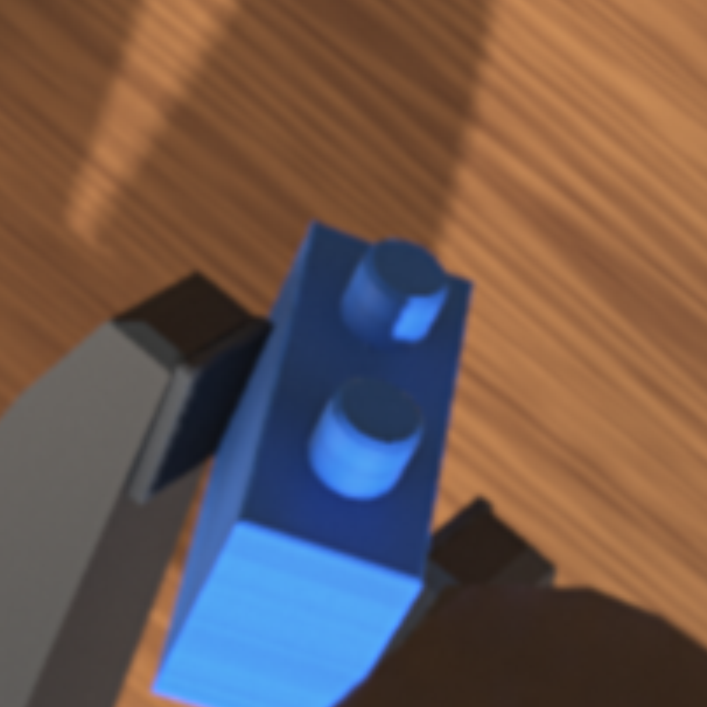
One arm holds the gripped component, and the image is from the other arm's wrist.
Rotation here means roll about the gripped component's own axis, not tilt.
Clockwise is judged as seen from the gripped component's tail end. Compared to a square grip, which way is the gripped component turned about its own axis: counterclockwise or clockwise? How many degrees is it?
30 degrees clockwise
